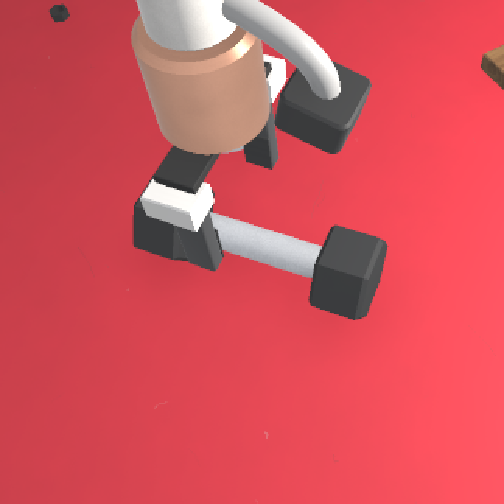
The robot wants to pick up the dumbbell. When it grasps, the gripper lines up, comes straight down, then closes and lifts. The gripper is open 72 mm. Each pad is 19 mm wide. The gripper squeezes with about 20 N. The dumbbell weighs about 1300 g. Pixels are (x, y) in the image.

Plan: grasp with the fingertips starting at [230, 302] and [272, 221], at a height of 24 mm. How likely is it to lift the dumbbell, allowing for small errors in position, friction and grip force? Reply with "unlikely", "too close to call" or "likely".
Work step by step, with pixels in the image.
Way in: clear.
The fingers overlap it by 17 mm from their tips.
Width at the pads: 23 mm
Once gripped, the pads press on it head-on.
Weight: about 1300 g
Center of mass: [258, 244], 0 mm horizontally from the middle of where it's gripped
The pads can hold that.
Answer: likely
